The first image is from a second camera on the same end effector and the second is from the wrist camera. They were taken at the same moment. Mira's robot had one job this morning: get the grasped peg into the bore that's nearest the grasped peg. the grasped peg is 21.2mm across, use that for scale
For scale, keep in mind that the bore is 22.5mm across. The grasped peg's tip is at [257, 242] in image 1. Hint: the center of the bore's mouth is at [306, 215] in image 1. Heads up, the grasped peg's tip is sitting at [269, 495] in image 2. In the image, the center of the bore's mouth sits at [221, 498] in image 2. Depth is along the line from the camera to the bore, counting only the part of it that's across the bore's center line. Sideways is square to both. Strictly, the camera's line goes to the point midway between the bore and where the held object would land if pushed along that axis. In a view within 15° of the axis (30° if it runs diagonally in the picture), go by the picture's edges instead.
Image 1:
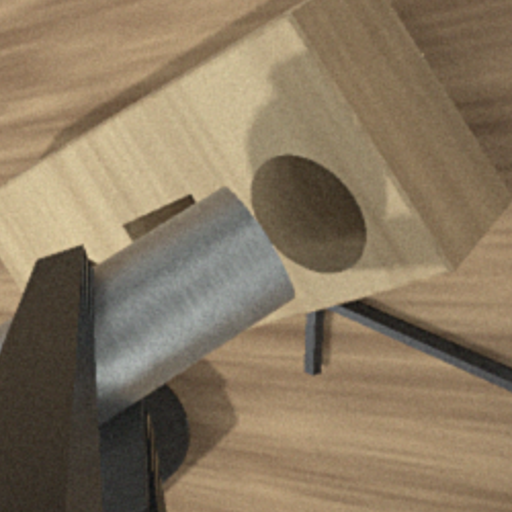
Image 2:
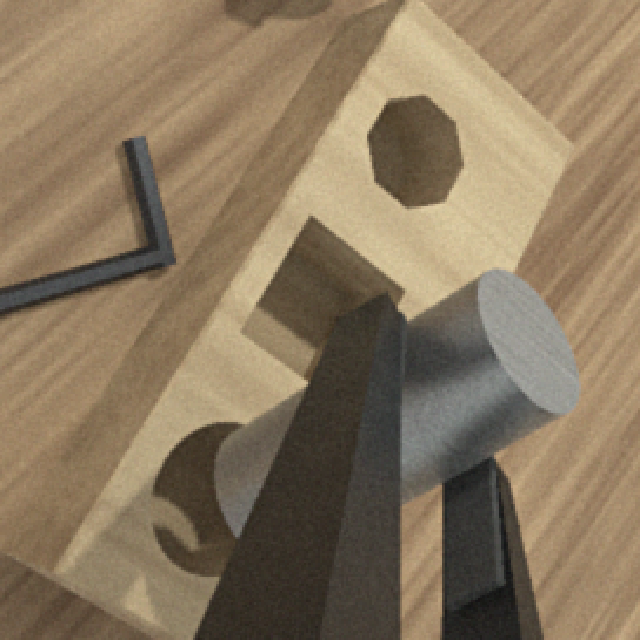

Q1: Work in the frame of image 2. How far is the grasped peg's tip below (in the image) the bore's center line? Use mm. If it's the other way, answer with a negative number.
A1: -2
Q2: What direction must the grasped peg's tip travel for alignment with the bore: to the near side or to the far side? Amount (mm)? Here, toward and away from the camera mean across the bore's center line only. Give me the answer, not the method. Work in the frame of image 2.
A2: 2 mm to the near side
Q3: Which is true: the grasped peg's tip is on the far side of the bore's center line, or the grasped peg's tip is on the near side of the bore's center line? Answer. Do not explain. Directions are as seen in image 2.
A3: far side
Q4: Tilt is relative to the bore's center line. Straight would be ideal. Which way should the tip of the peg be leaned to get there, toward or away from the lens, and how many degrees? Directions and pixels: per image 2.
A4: Away from the lens, 13.4°
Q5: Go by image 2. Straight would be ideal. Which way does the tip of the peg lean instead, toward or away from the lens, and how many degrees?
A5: Toward the lens, 13.4°
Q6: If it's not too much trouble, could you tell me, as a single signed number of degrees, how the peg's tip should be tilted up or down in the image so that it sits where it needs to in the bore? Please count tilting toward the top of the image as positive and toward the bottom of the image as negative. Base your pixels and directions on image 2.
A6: +30.9°
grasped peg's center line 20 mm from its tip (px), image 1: [153, 308]
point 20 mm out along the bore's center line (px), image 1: [238, 277]
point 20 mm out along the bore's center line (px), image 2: [285, 511]
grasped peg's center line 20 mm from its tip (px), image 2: [368, 435]
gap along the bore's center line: 11 mm
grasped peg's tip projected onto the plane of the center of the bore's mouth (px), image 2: [236, 488]
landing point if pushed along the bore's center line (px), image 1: [292, 211]
